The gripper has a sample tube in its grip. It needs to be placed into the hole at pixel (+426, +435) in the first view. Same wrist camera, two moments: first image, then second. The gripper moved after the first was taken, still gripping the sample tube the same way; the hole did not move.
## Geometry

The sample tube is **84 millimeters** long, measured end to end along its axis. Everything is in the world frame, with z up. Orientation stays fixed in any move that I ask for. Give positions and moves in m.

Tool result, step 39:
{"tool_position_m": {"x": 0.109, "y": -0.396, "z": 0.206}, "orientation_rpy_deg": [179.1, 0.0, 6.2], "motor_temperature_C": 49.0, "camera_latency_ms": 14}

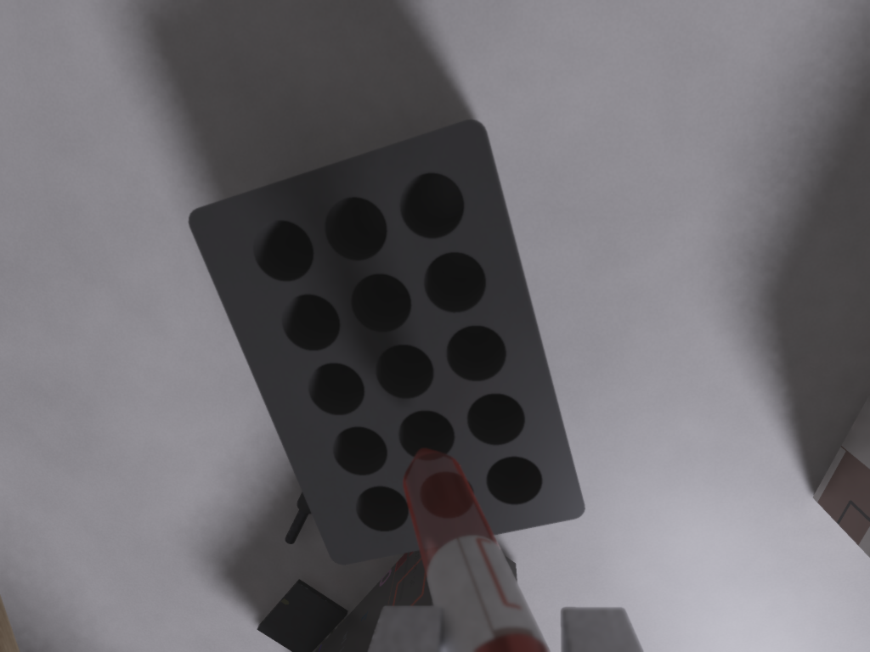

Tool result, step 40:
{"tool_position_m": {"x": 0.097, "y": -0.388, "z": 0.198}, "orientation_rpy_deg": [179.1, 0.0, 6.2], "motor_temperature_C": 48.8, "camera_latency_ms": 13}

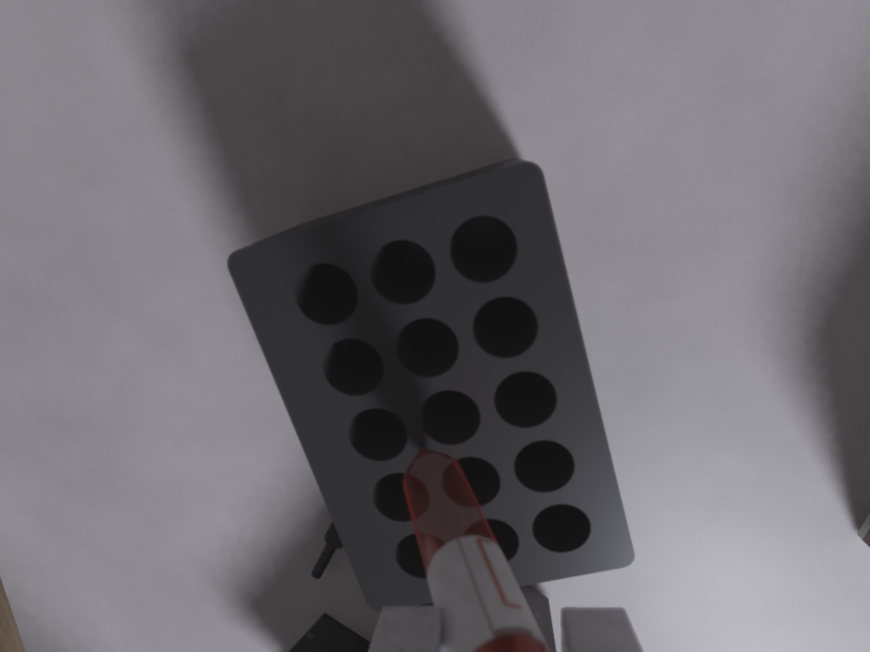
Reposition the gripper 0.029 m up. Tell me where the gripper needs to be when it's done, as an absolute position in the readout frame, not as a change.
{"x": 0.097, "y": -0.388, "z": 0.227}

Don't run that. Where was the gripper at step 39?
{"x": 0.109, "y": -0.396, "z": 0.206}

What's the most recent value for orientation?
[179.1, 0.0, 6.2]
